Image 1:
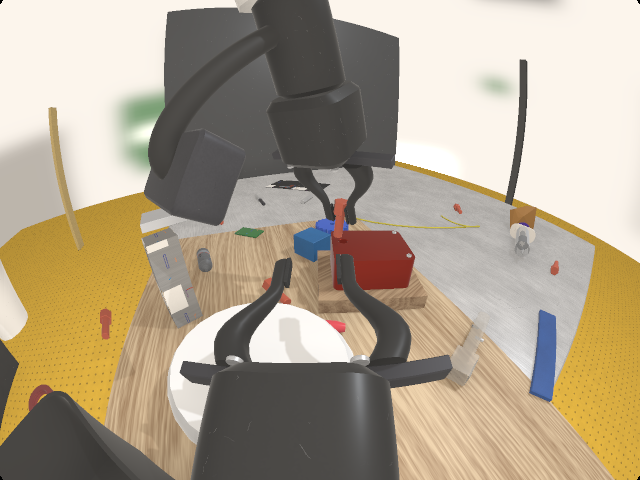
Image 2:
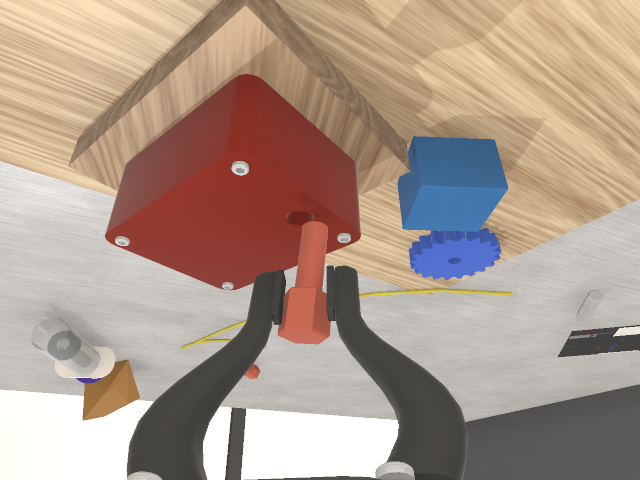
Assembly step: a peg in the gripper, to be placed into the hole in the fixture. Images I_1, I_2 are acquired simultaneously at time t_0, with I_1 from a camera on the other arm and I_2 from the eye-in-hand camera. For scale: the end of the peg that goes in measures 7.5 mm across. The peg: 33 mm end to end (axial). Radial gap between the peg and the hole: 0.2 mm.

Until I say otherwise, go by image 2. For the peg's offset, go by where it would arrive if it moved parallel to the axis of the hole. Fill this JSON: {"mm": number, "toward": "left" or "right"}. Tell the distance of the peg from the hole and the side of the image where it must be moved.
{"mm": 4.7, "toward": "left"}
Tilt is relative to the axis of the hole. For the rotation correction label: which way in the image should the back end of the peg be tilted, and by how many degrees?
Right, 6°
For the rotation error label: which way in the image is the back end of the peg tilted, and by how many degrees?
Left, 6°
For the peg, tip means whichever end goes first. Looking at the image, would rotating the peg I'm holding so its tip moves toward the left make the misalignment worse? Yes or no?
No
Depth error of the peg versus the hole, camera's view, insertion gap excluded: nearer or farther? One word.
nearer
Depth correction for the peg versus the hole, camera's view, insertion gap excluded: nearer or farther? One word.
farther
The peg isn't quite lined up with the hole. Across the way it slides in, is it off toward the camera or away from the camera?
toward
